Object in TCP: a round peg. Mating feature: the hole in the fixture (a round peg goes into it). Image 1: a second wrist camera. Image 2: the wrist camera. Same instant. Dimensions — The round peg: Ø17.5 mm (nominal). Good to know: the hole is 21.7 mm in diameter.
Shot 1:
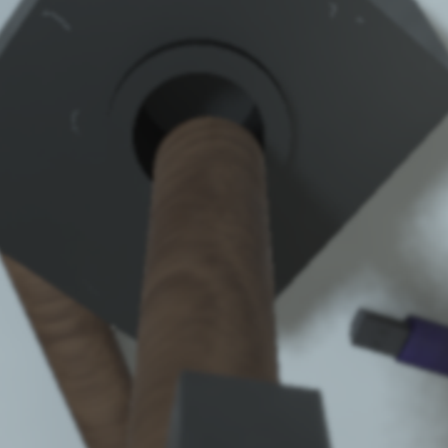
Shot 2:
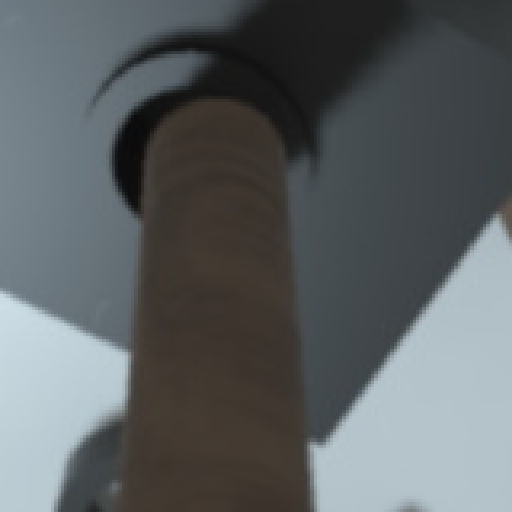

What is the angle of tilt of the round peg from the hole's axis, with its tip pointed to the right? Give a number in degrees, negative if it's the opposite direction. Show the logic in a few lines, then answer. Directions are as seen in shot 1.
Tip at x=209, y=169
50 mm back along its center line: x=207, y=341
If it were straight, that would be at x=213, y=323
The difference has a component of 5.5 px to the left
At about 8.01 px/mm, that's 5.5 / 8.01 = 0.7 mm
Its rear end leans asin(0.7 / 50) = 1° that way, so its tip points to the right
Final answer: 1

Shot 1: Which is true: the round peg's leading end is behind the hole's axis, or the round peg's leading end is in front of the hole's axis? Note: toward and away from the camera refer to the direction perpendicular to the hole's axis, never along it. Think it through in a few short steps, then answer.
Shot 1: tip at x=209, y=169, hole at x=198, y=138
Shot 2: tip at x=216, y=165, hole at x=194, y=165
Let g be the gap along the axis, d the offset away from shot 1's camera, and s the offset to the right in shot 1
s ≈ 1.8 mm
In shot 1 it looks 4.8 mm out along the axis: 0.35 g + 0.94 d - 0.01 s = 4.8
In shot 2 it looks -0.5 mm out along the axis: 0.43 g - 0.29 d - 0.85 s = -0.5
Solving: g = 4.7 mm, d = 3.4 mm
Final answer: Behind

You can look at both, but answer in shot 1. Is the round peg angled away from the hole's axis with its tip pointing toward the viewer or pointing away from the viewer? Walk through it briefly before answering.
If it were straight, the round peg would be seen about 22° from end-on
It's seen about 25° from end-on
Its rear end leans 25 - 22 = 3° away from the viewer, so its tip points toward the viewer
Final answer: Toward
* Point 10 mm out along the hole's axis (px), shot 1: x=198, y=161
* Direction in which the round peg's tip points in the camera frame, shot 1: [0.00, -0.61, 0.80]
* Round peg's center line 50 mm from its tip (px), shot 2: x=216, y=388
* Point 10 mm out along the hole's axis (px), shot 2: x=188, y=200
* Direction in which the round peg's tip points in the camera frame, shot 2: [0.00, -0.61, 0.80]
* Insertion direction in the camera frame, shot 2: [0.06, -0.60, 0.80]
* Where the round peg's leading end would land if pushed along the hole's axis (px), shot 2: x=218, y=149
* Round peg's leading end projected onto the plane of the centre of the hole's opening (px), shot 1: x=209, y=158

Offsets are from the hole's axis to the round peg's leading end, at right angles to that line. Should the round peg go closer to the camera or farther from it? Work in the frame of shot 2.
Farther

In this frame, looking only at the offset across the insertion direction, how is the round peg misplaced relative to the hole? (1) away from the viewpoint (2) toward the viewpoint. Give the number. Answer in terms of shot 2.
2
